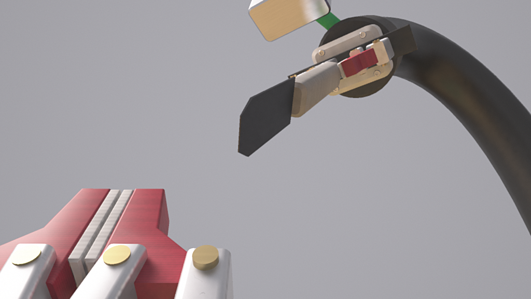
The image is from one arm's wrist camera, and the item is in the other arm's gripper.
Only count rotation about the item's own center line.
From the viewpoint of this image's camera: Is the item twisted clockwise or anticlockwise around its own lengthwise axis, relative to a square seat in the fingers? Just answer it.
clockwise
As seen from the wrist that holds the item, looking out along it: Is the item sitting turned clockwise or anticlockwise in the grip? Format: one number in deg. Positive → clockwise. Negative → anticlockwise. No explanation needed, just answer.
-30
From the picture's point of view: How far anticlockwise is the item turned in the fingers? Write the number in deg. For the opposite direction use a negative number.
-30
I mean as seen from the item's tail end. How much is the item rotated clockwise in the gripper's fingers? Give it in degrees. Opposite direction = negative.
-30
